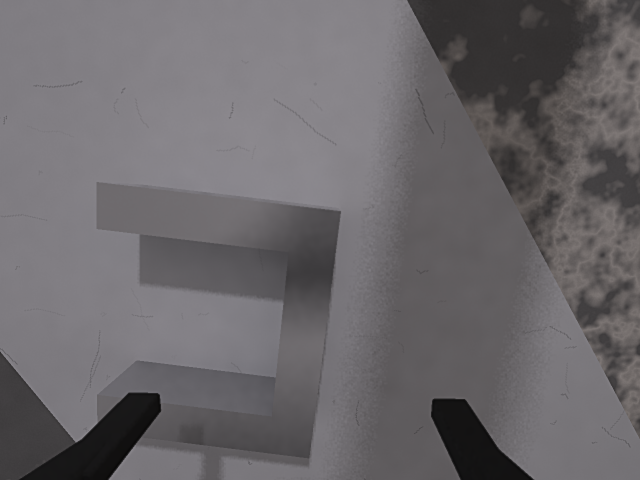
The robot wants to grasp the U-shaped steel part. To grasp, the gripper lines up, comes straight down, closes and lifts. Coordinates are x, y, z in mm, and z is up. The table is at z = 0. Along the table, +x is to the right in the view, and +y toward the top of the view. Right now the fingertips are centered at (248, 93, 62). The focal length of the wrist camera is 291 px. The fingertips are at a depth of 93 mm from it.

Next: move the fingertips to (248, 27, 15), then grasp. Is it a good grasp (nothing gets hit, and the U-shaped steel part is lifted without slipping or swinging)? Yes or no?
No

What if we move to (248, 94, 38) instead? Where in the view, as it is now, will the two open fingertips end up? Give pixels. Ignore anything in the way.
(194, 358) and (409, 362)

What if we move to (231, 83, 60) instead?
(117, 425) and (375, 431)

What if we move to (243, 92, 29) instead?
(194, 351) and (394, 354)

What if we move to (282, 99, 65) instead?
(267, 394) and (552, 400)
